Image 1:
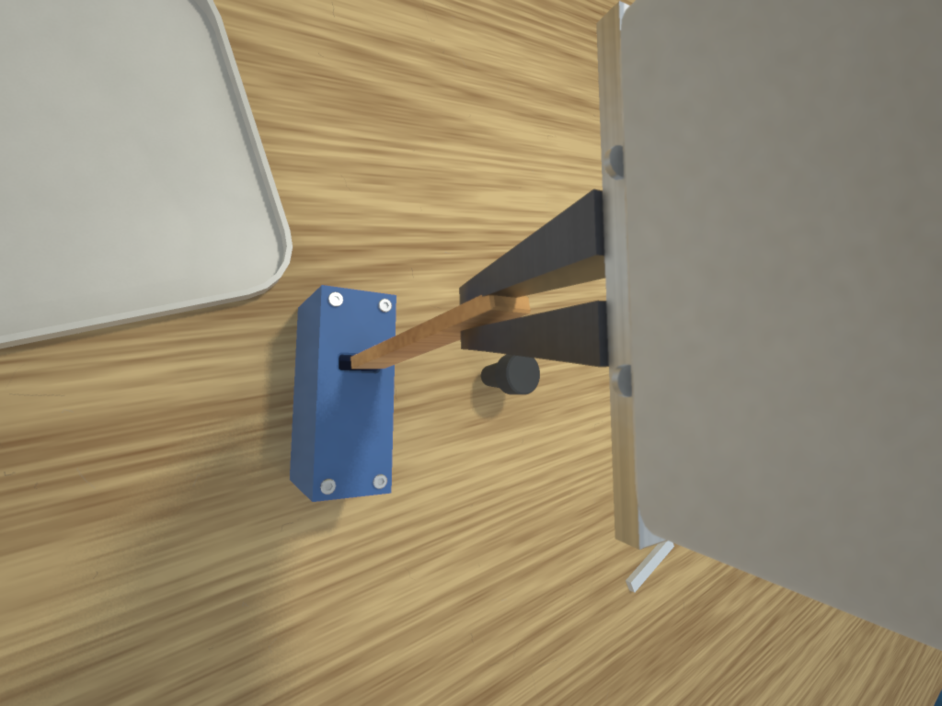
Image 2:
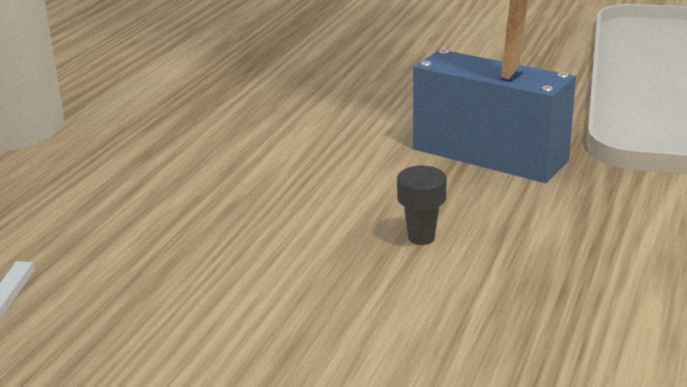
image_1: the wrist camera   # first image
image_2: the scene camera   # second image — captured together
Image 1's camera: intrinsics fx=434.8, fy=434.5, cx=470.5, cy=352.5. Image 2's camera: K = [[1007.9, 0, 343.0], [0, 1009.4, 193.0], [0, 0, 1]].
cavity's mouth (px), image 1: (359, 363)
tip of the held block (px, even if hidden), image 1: (367, 363)
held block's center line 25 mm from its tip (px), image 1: (399, 349)
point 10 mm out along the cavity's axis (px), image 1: (366, 361)
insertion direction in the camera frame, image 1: [-0.52, 0.09, 0.85]
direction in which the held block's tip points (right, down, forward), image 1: [-0.64, 0.21, 0.74]
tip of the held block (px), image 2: (510, 72)
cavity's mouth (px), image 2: (511, 75)
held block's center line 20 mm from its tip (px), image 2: (513, 40)
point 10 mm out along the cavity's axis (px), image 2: (512, 58)
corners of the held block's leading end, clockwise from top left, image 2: (511, 65), (518, 66), (508, 79), (501, 77)
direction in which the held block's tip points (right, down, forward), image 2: [0.00, 0.76, 0.65]
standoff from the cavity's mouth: 2.9 mm
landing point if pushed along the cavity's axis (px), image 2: (509, 77)
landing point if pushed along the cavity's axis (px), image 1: (365, 363)
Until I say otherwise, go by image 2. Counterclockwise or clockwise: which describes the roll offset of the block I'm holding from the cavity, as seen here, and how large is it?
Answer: Counterclockwise, 4°.
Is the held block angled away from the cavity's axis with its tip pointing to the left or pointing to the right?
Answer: left
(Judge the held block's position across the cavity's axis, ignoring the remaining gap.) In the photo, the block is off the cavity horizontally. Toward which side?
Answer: The left side
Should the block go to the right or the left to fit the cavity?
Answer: It should go to the right.
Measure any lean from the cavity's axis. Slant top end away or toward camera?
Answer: away
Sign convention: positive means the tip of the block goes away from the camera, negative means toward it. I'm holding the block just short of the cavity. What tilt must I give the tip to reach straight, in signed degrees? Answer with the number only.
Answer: -11
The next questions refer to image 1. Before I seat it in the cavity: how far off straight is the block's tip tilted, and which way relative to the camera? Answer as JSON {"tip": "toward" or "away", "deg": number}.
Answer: {"tip": "toward", "deg": 10}
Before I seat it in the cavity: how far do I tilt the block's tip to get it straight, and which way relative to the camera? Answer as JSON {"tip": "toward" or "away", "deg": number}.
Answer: {"tip": "away", "deg": 10}
